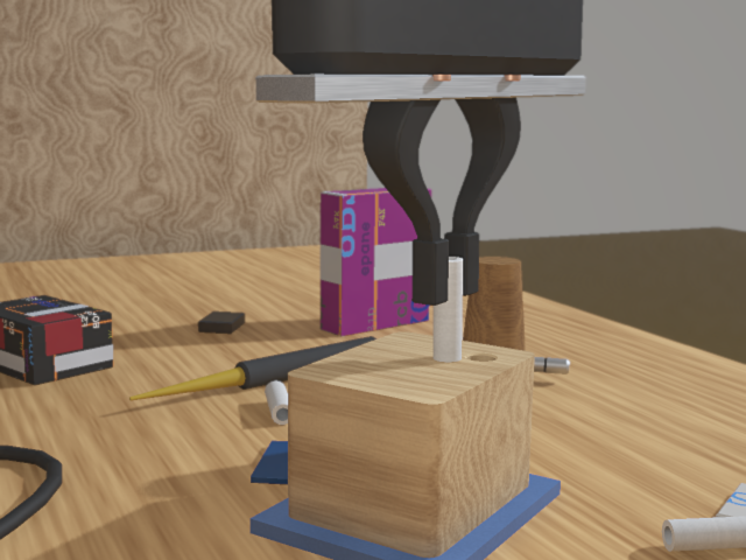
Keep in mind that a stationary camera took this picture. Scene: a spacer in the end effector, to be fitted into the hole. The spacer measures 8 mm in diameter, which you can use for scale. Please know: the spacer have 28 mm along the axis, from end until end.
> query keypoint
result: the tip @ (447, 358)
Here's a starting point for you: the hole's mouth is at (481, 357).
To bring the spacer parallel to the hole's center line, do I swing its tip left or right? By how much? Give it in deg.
left, 1°
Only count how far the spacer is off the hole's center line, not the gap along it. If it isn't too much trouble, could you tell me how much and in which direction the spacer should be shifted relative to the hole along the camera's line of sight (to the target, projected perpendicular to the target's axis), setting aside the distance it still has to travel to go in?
3.3 mm away from the camera
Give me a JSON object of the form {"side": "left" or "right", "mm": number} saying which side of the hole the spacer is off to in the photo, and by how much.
{"side": "left", "mm": 9.4}
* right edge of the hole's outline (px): (495, 357)
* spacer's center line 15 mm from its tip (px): (447, 305)
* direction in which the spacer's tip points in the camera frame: [0.01, 0.98, 0.19]
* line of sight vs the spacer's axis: 74°
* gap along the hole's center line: 0.2 mm
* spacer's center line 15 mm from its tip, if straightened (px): (448, 305)
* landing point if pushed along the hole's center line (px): (447, 358)
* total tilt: 1°
